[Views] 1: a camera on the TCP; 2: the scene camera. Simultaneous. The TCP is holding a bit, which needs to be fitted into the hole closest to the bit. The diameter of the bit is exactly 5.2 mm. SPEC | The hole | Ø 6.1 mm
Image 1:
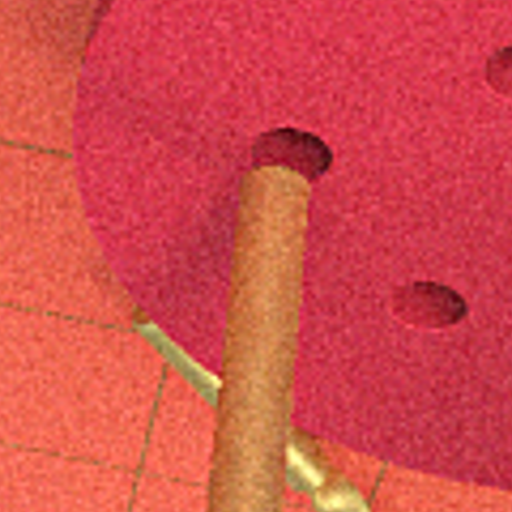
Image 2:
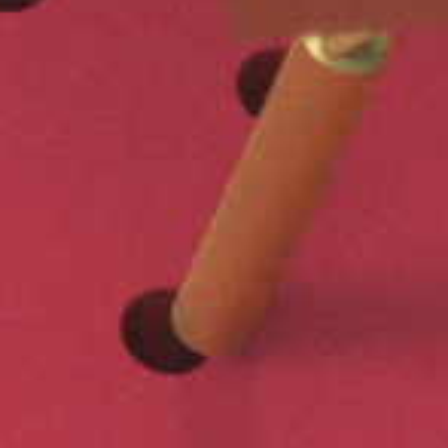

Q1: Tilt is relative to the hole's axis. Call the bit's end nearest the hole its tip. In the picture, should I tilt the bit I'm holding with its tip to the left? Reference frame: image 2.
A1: No
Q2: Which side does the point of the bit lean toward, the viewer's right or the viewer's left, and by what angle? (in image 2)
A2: The viewer's left, 4°
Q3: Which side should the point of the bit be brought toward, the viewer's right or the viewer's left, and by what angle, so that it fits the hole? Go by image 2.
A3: The viewer's right, 4°
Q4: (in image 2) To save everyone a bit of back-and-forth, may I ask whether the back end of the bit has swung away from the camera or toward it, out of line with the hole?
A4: Away
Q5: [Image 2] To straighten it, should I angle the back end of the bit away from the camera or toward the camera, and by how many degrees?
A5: Toward the camera, 7 degrees
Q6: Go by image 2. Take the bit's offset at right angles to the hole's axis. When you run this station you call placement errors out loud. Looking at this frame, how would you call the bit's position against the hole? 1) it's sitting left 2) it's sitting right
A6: 2
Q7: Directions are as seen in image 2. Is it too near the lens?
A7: No
